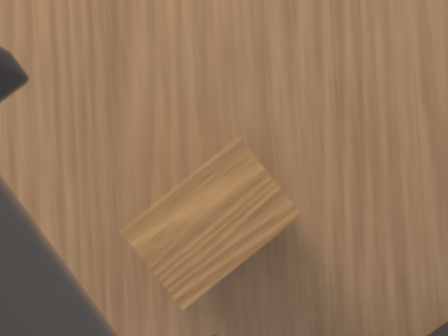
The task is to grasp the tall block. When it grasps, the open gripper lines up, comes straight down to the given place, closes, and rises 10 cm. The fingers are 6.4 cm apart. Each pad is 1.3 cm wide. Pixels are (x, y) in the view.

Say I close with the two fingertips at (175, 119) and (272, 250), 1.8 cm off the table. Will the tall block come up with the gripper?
Yes.
